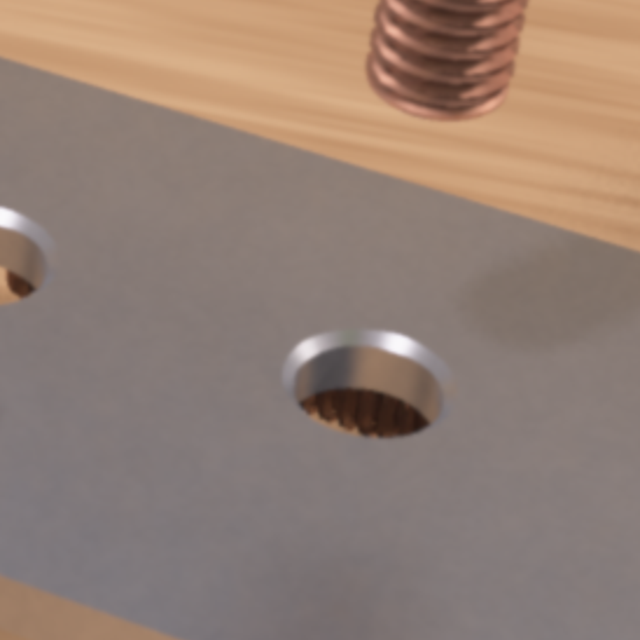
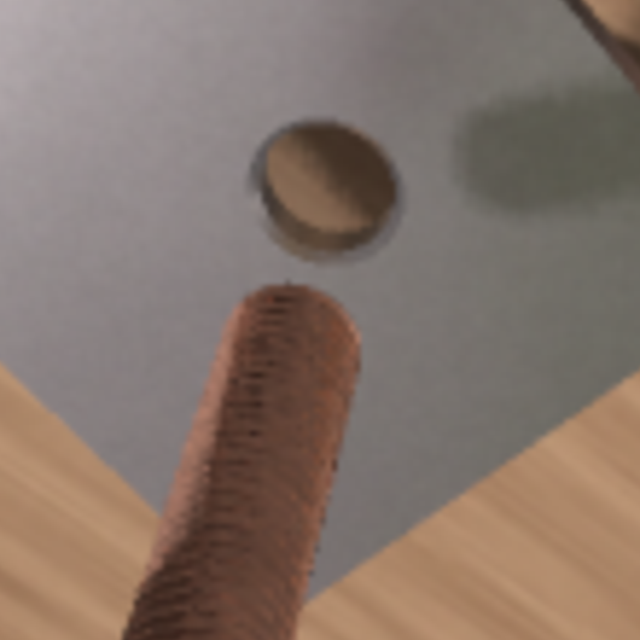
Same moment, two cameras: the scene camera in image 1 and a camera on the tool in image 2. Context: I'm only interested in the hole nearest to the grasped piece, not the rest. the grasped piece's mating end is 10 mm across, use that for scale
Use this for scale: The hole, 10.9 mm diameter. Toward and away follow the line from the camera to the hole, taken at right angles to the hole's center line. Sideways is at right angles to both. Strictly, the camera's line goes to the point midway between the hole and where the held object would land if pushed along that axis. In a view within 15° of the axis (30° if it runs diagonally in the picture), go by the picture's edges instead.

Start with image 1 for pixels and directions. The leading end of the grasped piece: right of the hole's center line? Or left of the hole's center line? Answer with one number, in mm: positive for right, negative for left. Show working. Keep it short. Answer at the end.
Tip at [436, 84], hole at [369, 382]
Gap along the axis ≈ 25.4 mm
Pushed straight in, it lands at [384, 379]
Its miss has a component of 13.9 px right
Scale that way ≈ 14.08 px/mm
Offset = 13.9 / 14.08 = 1.0 mm
Answer: 1.0

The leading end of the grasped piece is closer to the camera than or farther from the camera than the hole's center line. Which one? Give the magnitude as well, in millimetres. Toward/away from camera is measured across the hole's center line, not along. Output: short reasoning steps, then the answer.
Image 1: tip at [436, 84], hole at [369, 382]
Image 2: tip at [294, 342], hole at [326, 193]
Let g be the gap along the axis, d the offset away from image 1's camera, and s the offset to the right in image 1
s ≈ 1.0 mm
In image 1 it looks 20.6 mm out along the axis: 0.79 g + 0.61 d = 20.6
In image 2 it looks 10.6 mm out along the axis: 0.43 g - 0.87 d + 0.24 s = 10.6
Solving: g = 25.5 mm, d = 0.7 mm
Answer: farther, 0.7 mm

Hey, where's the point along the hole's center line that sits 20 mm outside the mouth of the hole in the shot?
[409, 153]

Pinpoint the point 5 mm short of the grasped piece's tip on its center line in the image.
[448, 21]

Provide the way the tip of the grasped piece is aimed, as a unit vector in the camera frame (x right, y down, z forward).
[-0.02, 0.75, 0.66]

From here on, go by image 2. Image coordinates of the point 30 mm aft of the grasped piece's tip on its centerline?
[229, 570]

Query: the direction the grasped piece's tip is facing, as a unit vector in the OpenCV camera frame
[0.00, -0.61, 0.79]

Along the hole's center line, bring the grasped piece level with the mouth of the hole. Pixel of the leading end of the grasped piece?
[341, 194]

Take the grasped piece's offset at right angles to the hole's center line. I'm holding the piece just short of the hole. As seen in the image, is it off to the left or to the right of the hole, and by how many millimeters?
To the right, 1.1 mm

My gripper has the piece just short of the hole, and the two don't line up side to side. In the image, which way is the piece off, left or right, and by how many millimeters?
Right, 1.1 mm
